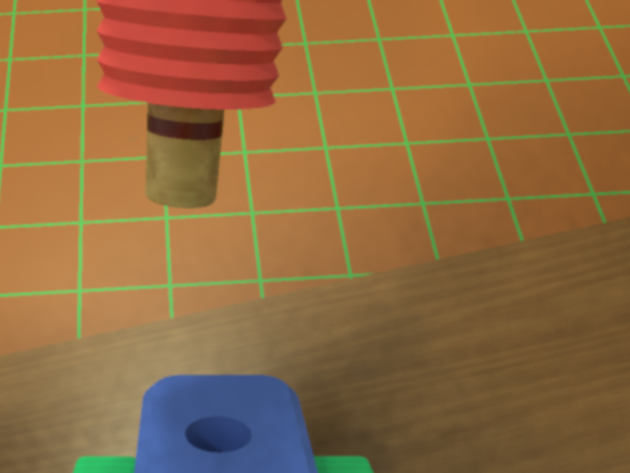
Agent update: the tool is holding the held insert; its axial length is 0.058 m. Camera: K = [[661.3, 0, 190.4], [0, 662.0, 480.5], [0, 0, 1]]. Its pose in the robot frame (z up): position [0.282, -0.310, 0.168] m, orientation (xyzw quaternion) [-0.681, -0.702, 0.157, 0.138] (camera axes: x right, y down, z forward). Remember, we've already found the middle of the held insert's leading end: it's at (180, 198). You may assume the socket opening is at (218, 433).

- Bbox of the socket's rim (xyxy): [185, 416, 251, 452]
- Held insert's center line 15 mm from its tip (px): (190, 36)
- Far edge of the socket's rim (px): (217, 416)
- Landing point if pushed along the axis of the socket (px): (182, 425)
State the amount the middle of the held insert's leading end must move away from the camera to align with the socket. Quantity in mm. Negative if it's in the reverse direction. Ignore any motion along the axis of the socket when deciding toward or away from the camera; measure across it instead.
-2.1
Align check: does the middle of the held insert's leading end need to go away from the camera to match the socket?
No
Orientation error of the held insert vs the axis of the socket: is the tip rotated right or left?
Left
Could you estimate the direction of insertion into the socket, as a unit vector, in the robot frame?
[0.48, 0.00, -0.87]
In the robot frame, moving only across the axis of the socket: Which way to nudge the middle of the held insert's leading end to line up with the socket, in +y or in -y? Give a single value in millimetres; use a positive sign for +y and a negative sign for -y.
5.0
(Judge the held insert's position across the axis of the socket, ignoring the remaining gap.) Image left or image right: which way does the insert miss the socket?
Image left
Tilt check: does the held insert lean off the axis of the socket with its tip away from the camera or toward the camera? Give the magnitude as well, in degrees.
Away, 0.8°
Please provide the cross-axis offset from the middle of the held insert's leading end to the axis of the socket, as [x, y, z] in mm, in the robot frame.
[1.7, 5.0, 0.9]
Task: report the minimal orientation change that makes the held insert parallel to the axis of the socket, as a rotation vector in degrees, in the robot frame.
[4, -1, 2]
